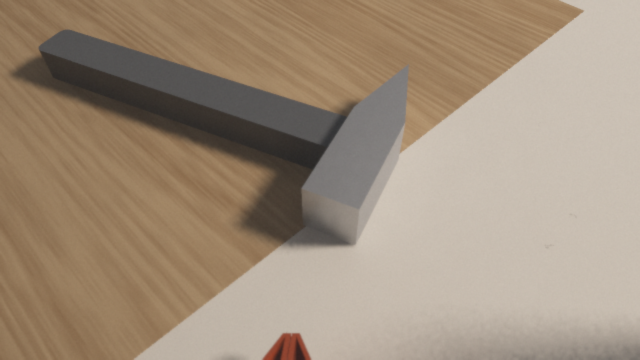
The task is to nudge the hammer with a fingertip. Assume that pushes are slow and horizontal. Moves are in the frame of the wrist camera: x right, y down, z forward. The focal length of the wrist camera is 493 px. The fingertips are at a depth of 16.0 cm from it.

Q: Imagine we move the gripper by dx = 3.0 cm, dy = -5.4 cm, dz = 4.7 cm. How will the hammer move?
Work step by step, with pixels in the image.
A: The push goes from [291, 348] to [370, 181].
In the image, it goes mostly up.
The center of mass is at [342, 148].
The push's line passes right of the center of mass.
Pushing up, right of the center of mass, turns it counterclockwise.
Answer: It slides, and turns counterclockwise by about 15° (seen from above).

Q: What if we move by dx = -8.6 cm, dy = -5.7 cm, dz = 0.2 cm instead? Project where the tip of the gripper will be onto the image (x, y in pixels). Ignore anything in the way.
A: [28, 171]

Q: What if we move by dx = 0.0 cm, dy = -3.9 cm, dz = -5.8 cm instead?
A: [275, 253]

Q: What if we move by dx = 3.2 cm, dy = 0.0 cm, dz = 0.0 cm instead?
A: [391, 348]

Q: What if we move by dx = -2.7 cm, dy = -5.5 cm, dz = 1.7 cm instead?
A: [218, 179]
